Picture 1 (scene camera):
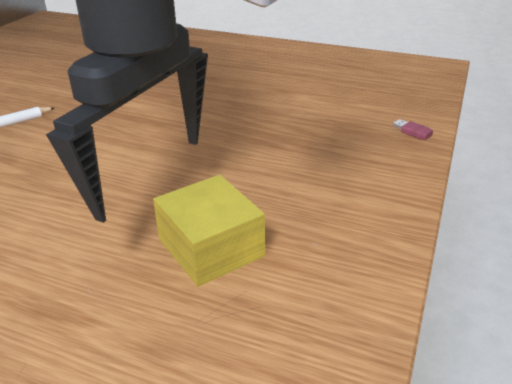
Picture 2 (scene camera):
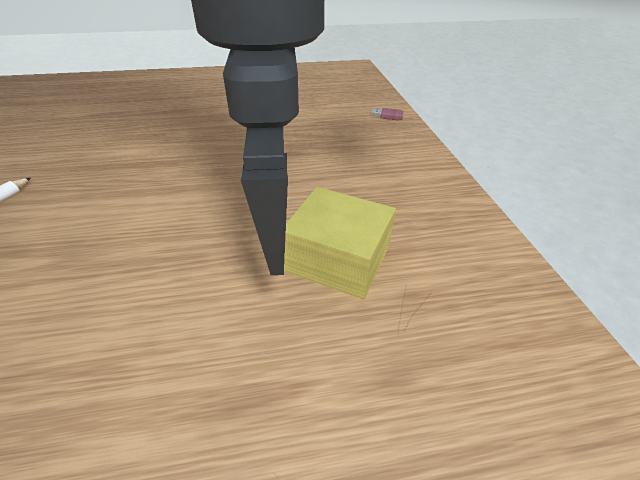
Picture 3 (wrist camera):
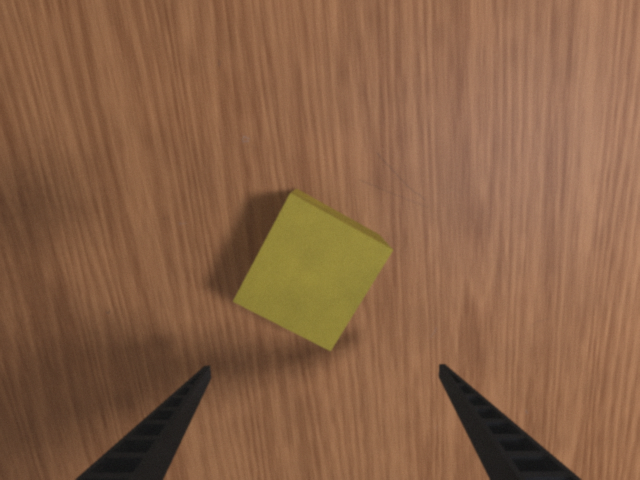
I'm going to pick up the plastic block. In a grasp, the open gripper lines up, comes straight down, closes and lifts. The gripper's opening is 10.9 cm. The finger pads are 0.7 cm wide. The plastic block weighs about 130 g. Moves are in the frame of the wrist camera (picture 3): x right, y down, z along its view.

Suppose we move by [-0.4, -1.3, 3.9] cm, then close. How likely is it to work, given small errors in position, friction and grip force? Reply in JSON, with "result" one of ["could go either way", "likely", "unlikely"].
{"result": "unlikely"}

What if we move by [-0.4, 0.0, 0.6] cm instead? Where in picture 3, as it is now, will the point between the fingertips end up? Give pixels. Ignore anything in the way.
[316, 366]

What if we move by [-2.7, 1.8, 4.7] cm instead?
[280, 369]
